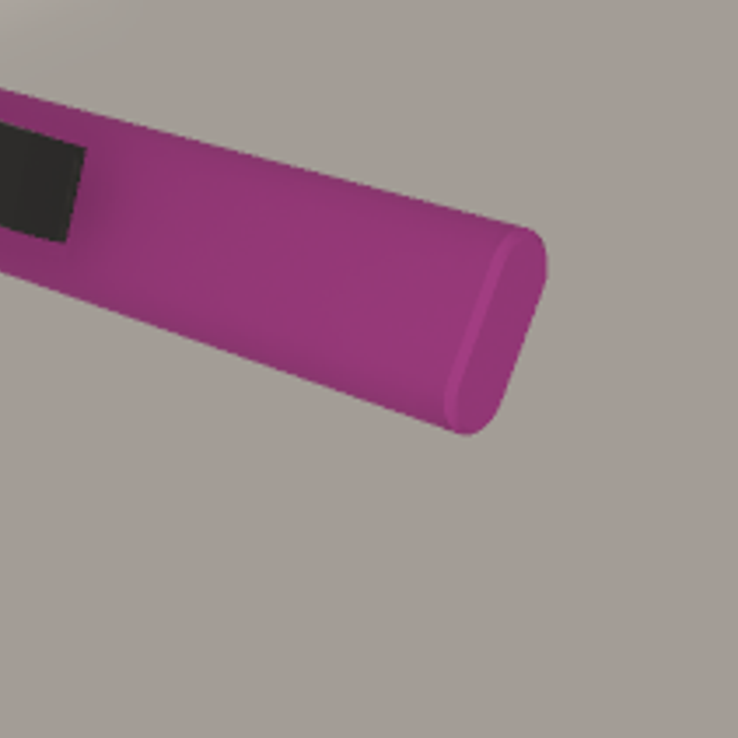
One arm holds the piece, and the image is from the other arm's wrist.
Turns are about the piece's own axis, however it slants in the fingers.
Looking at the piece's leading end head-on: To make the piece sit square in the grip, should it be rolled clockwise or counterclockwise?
Counterclockwise
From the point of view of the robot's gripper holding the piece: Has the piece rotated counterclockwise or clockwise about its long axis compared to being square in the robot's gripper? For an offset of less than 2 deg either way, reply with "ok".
Counterclockwise
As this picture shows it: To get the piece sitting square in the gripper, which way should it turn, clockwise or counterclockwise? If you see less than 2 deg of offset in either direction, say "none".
Counterclockwise
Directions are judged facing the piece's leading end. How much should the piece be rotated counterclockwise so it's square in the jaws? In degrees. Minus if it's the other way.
9
